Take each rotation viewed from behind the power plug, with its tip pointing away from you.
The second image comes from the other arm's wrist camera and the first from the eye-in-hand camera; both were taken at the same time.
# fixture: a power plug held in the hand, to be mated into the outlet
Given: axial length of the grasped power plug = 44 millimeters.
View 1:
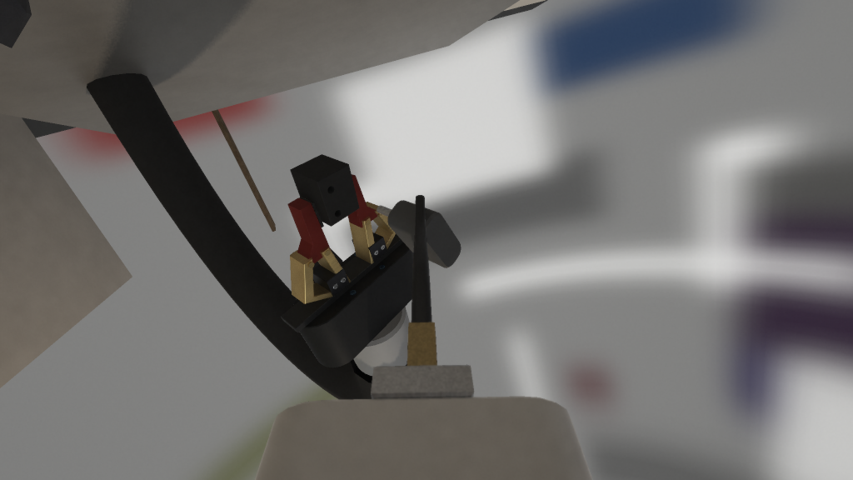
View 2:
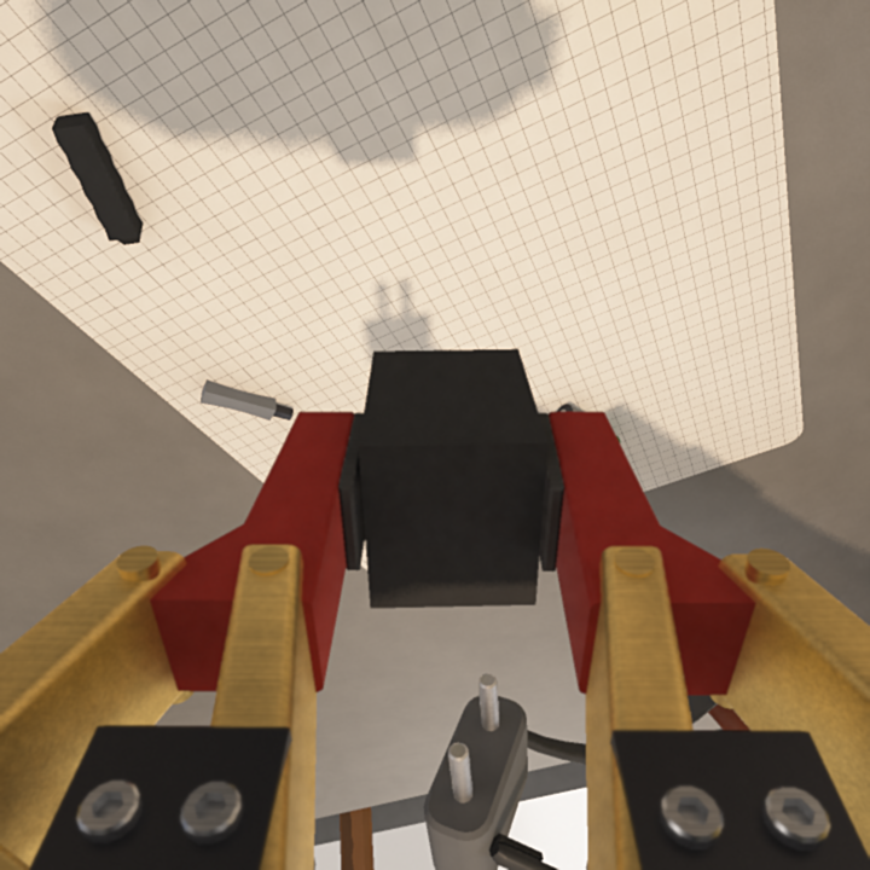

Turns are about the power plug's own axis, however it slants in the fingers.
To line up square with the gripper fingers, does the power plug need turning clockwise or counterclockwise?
Clockwise
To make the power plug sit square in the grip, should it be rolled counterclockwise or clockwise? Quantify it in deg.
29 degrees clockwise
